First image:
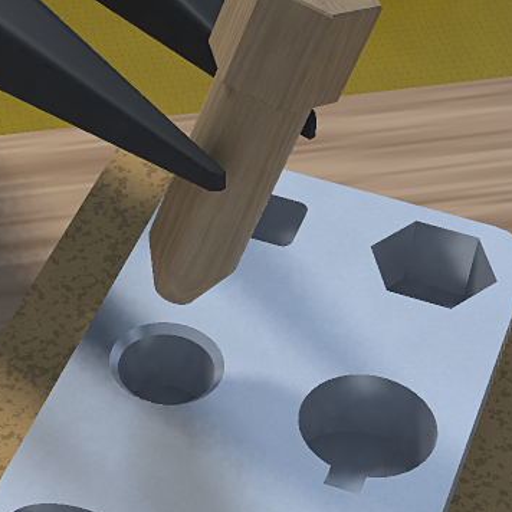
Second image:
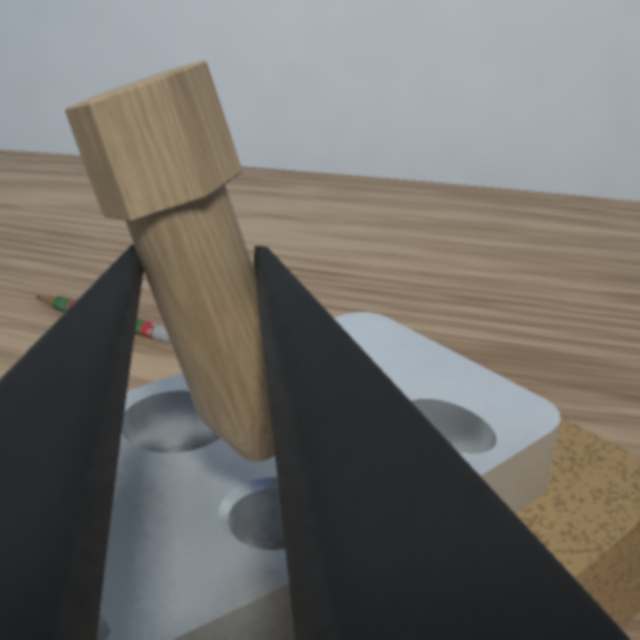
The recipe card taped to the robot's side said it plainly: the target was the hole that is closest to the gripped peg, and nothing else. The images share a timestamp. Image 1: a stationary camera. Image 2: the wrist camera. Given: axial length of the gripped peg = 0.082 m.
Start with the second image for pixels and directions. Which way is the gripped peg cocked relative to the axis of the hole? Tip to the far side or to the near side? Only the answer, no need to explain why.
Near side

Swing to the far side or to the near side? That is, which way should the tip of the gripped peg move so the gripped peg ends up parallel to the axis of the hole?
Far side

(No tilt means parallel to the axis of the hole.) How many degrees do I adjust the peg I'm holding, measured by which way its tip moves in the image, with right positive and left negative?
-15°

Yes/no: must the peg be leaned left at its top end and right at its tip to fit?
no

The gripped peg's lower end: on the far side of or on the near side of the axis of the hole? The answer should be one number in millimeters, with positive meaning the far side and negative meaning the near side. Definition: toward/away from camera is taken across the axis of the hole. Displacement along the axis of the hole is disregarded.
-2.4
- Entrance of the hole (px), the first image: [166, 363]
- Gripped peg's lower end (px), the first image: [174, 290]
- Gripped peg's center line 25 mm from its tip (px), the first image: [213, 203]
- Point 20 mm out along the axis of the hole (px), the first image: [172, 300]
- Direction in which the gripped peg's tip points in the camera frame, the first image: [-0.27, 0.69, 0.67]
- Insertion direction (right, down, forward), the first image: [0.00, 0.67, 0.75]
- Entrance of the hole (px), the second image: [275, 511]
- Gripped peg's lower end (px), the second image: [263, 449]
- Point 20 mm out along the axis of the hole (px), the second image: [273, 443]
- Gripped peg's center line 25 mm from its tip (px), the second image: [227, 349]
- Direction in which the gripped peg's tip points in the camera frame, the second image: [0.31, 0.92, 0.23]
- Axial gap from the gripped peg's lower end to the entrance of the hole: 20.2 mm
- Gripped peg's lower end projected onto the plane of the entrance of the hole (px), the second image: [265, 518]
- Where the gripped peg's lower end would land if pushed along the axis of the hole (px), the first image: [168, 352]

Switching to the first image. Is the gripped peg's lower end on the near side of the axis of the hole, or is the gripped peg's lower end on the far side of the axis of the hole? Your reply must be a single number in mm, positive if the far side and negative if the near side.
3.3
